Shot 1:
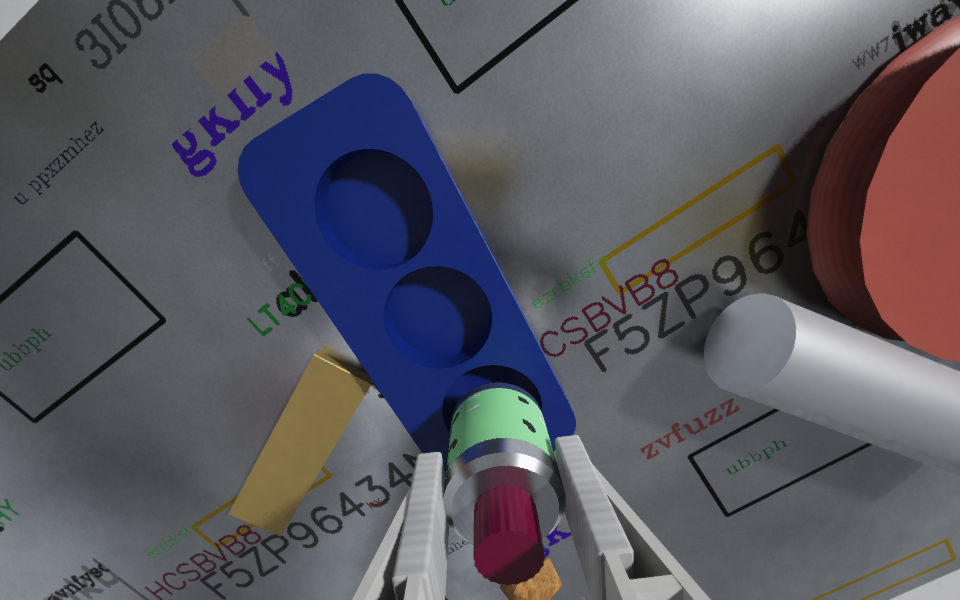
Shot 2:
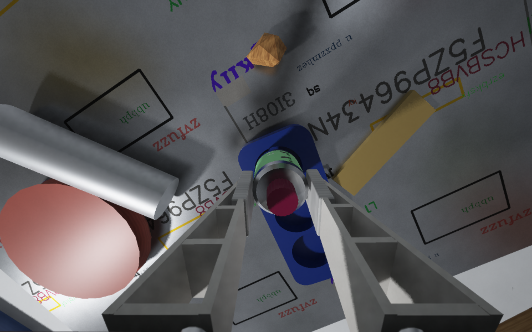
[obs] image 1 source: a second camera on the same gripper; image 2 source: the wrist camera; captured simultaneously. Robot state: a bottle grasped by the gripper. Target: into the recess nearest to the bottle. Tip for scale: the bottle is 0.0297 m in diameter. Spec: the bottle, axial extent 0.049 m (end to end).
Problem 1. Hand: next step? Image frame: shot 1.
It's lined up and straight, so slide it straight in.
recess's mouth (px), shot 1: (492, 410)
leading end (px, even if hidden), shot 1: (496, 419)
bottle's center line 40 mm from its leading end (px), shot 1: (506, 523)
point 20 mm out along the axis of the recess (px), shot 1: (495, 450)
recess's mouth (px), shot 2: (278, 169)
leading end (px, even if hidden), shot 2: (277, 169)
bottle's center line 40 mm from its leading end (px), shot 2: (281, 194)
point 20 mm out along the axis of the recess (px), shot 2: (280, 180)
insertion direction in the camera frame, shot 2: [0.01, -0.29, 0.96]
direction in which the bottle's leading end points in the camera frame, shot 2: [0.00, -0.30, 0.95]
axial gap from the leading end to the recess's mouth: 3 mm
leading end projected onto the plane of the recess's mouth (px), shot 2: (276, 168)
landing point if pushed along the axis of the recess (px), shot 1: (496, 413)
